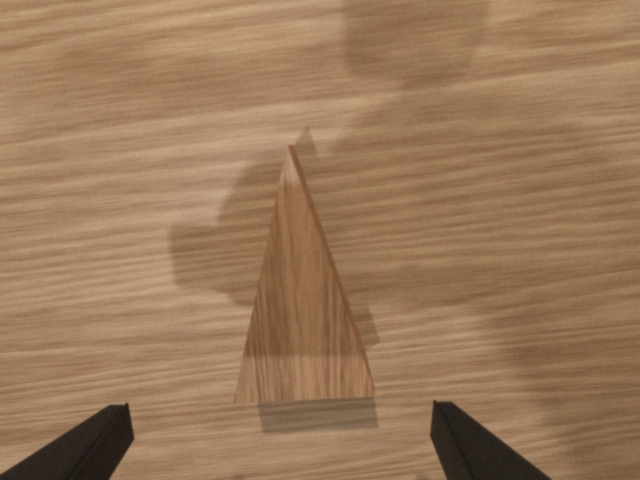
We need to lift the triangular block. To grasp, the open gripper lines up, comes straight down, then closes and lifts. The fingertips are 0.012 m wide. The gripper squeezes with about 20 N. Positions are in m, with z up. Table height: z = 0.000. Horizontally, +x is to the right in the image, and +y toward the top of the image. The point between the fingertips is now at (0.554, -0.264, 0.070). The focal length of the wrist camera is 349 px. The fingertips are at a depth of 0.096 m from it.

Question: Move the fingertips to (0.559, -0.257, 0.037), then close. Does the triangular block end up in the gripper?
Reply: No

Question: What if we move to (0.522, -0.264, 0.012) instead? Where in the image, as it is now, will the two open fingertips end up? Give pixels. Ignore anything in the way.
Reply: (128, 318) and (317, 317)
